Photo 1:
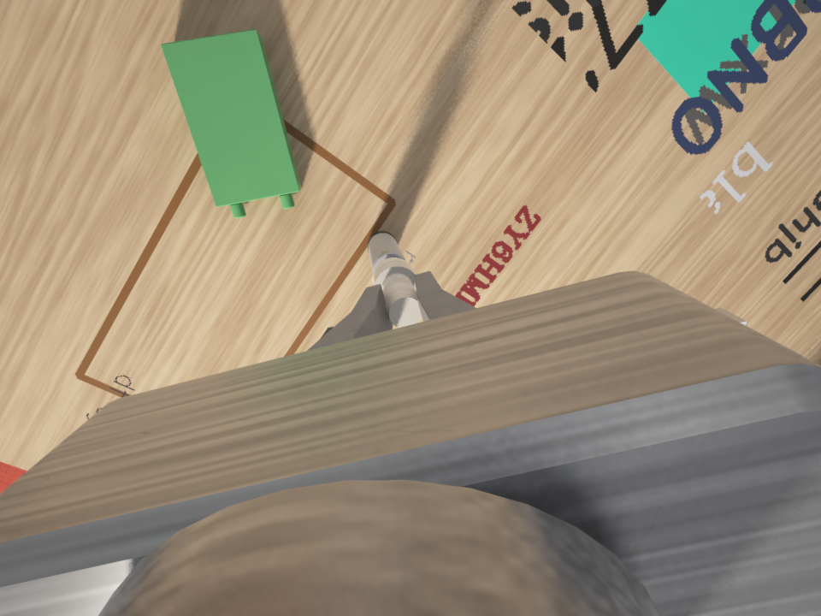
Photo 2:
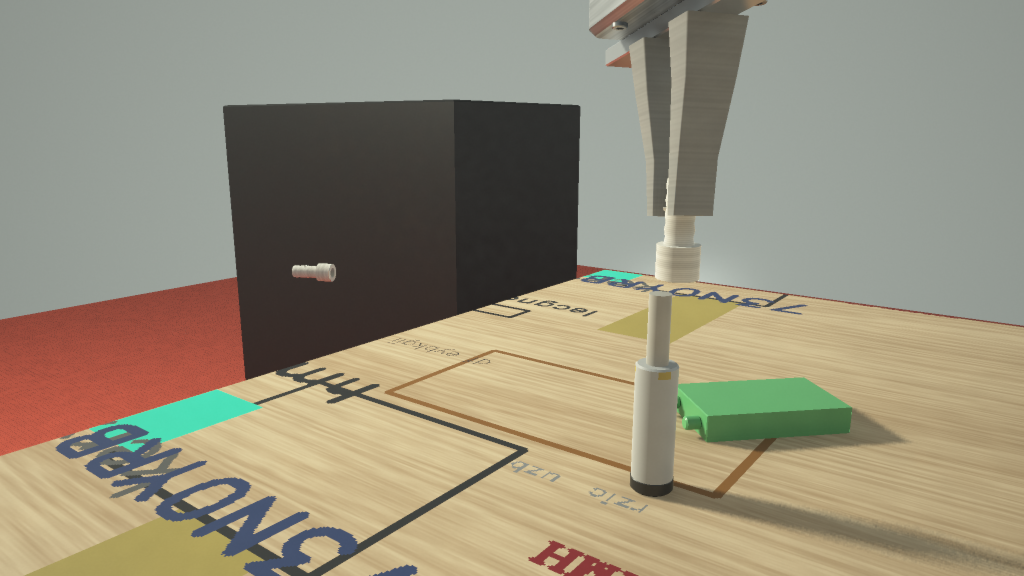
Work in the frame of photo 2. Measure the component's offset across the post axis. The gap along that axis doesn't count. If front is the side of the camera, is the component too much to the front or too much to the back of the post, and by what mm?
Too much to the back, 2 mm.

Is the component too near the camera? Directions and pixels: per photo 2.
No

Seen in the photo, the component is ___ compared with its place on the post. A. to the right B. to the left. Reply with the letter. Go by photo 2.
A

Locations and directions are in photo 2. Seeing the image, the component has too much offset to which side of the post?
The right

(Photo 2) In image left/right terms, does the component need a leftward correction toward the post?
Yes
